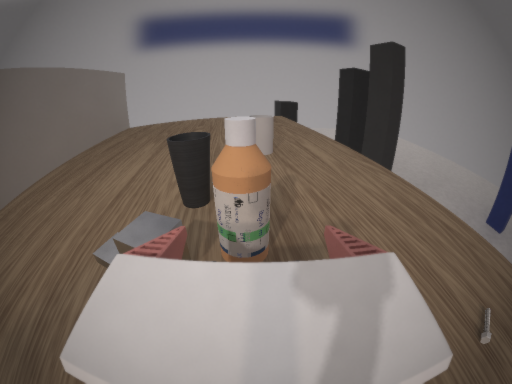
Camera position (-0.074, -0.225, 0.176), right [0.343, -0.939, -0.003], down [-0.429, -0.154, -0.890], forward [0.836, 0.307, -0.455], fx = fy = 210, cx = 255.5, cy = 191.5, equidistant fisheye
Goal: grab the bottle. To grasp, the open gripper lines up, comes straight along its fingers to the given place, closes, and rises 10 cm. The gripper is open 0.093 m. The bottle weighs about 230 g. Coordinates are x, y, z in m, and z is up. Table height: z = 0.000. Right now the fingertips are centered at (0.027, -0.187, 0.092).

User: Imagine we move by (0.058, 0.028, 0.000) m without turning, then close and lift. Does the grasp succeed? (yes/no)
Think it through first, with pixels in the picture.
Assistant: Open fingertips: (199, 188) and (299, 187)
Their height above the table: 0.092 m
Way in: clear.
The fingers overlap it by 0.011 m from their tips.
They meet a corner or a slope.
That's too steep for friction to hold.
Answer: no
